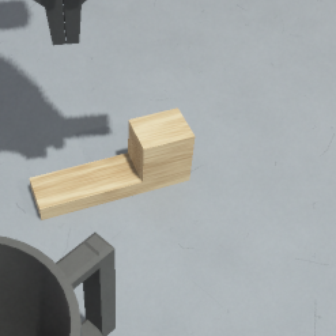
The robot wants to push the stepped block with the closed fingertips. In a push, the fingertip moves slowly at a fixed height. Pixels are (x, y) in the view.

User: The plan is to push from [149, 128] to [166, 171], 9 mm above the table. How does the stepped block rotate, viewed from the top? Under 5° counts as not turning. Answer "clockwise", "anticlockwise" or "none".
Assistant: clockwise
